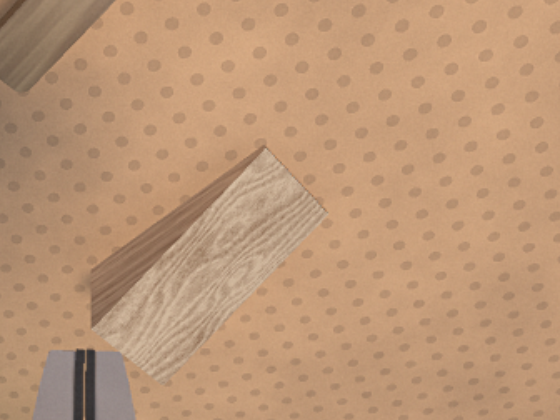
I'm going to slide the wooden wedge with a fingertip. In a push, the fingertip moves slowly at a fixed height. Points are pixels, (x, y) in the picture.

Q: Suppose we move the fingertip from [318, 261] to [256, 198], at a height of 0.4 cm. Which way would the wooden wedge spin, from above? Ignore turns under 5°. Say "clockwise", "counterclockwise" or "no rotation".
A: counterclockwise
